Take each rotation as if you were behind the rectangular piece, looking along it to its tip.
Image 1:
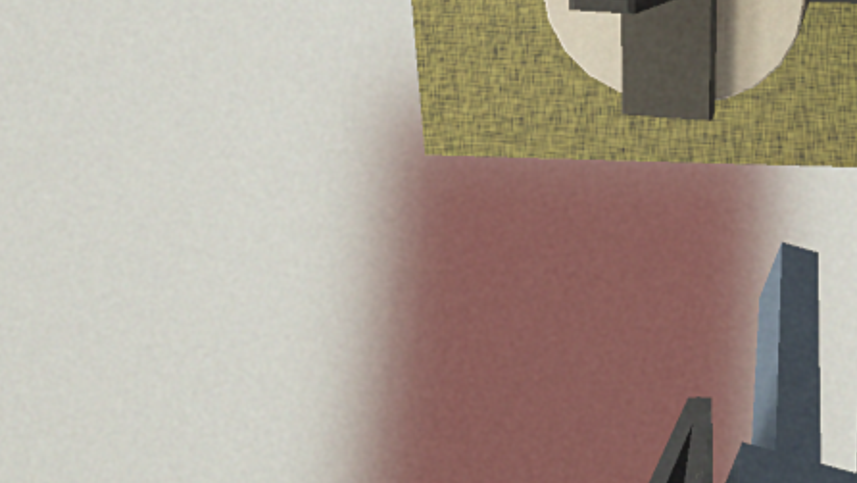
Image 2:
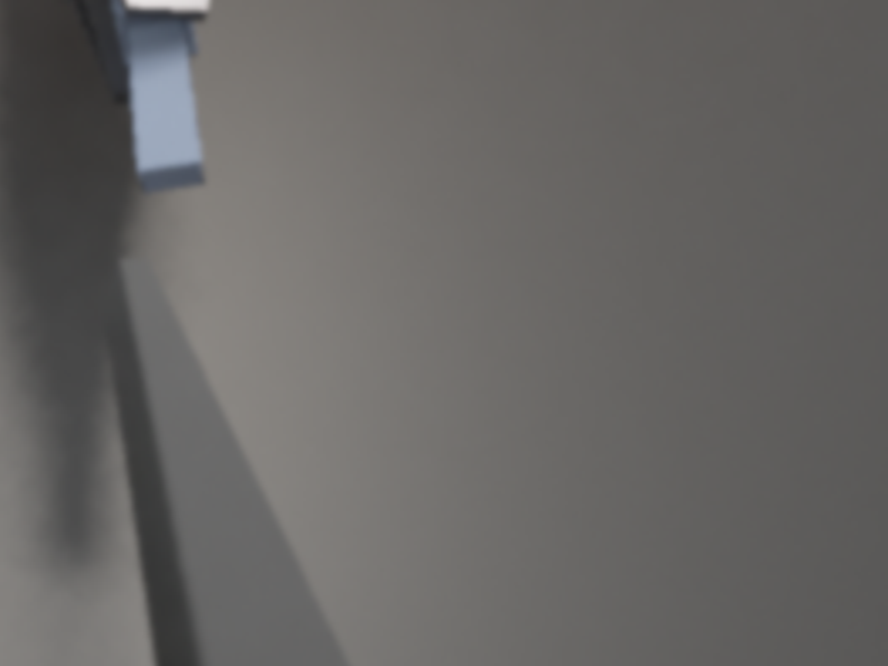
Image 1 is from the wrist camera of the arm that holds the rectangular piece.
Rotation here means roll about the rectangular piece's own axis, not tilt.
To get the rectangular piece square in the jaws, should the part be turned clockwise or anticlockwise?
anticlockwise
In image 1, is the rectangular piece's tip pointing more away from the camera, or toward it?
away
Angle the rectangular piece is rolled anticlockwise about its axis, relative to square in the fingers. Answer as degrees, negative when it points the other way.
-17.5
